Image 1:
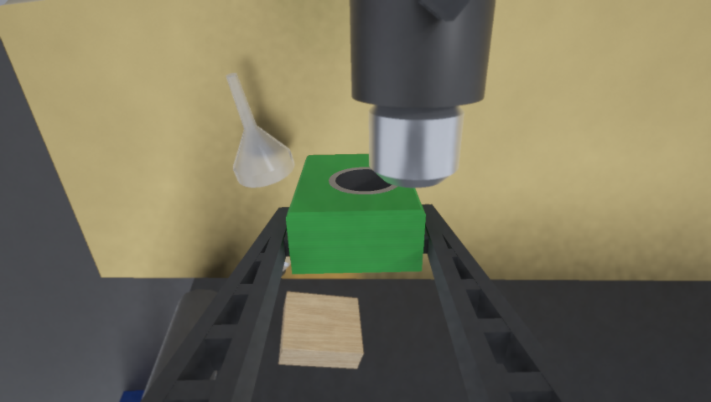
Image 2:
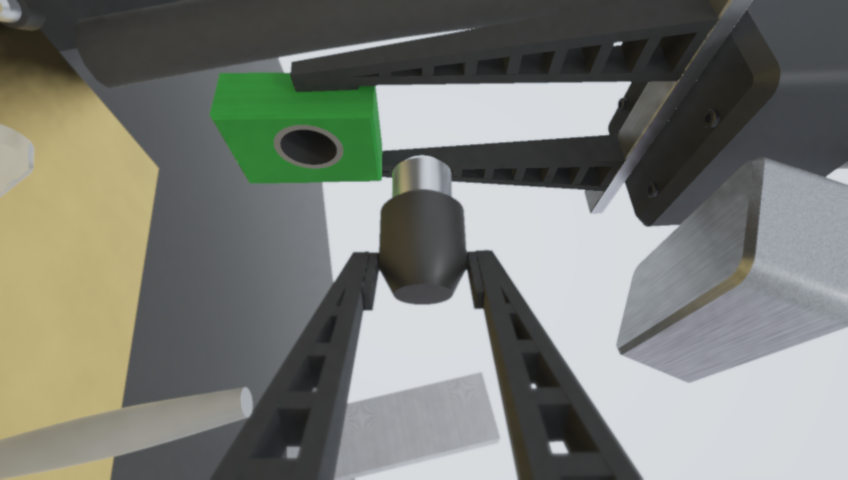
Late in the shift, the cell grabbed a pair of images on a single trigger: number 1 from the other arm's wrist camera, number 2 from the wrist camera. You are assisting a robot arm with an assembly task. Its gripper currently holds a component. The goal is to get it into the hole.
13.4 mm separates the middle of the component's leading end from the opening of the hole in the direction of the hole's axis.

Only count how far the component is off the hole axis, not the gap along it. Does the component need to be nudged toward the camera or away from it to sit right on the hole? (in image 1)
Away from it
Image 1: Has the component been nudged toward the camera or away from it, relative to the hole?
Toward it
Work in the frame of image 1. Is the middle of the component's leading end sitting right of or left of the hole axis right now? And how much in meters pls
0.0102 m right
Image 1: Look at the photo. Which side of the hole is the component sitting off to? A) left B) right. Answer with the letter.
B
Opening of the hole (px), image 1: (365,179)
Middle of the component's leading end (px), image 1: (412,176)
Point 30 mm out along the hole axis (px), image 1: (364,61)
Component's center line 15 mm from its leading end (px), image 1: (416,89)
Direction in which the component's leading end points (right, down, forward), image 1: [0.01, 0.91, 0.42]
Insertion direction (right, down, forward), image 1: [0.01, 0.90, 0.43]
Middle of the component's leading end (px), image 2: (421,168)
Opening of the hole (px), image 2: (309,148)
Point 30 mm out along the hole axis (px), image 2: (299,239)
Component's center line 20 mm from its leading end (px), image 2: (422,235)
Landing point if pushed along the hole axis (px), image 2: (420,129)
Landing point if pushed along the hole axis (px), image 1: (409,241)
